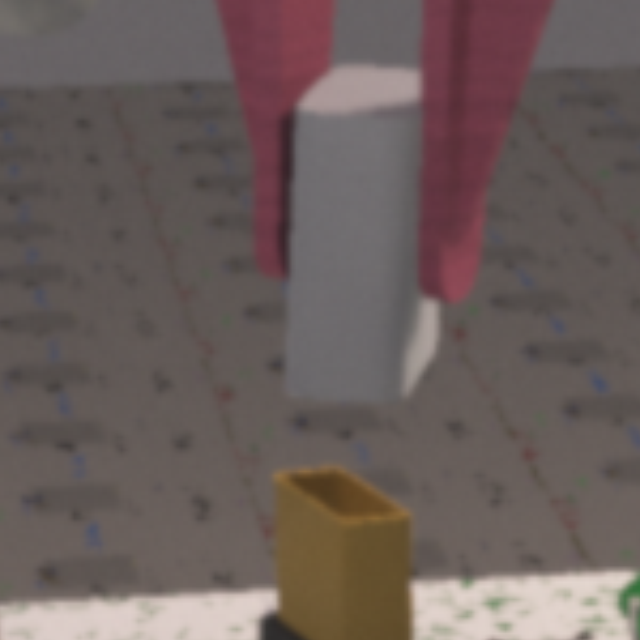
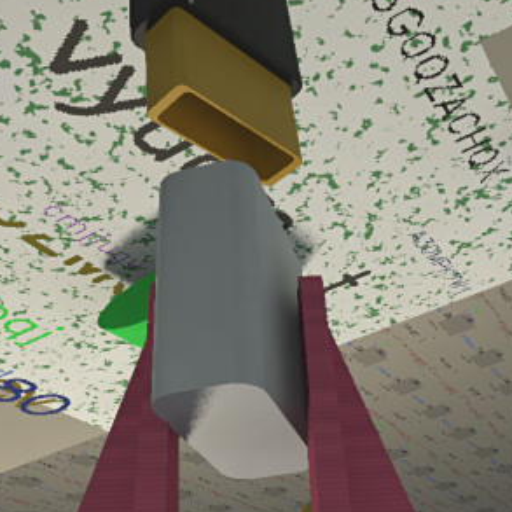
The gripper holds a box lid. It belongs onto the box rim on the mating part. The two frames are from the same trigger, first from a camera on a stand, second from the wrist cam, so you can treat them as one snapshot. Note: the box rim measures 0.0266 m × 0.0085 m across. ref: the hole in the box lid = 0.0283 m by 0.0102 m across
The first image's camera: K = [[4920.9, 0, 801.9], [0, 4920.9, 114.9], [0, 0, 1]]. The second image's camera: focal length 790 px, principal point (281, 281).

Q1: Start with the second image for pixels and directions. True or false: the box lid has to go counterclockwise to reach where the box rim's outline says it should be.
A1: True.
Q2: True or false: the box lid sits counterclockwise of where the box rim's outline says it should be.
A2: False.
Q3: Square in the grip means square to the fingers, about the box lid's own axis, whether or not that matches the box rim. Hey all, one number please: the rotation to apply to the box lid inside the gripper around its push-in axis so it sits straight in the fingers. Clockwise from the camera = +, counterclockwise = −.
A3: 16°
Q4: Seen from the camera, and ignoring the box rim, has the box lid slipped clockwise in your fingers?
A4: No
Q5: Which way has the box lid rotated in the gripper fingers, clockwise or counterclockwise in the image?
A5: Counterclockwise
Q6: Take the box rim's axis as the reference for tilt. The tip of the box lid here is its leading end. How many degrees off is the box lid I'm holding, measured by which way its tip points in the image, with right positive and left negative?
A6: 4°
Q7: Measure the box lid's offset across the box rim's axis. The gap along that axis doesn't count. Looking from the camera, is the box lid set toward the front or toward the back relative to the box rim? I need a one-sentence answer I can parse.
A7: It is set toward the back.
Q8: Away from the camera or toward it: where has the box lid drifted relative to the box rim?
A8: Away from it
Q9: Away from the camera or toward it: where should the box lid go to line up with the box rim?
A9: Toward it
